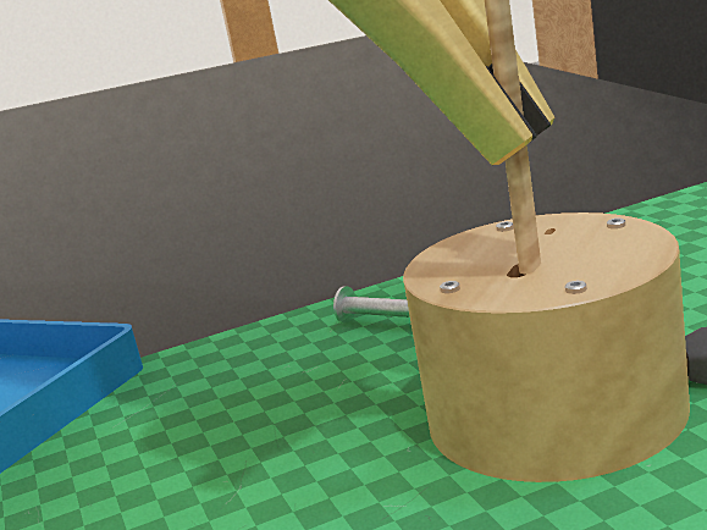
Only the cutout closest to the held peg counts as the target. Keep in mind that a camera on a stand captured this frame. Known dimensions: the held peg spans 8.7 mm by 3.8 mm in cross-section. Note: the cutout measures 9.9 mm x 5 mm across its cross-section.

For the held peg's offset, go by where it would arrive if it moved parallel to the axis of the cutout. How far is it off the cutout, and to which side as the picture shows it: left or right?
2.6 mm to the right
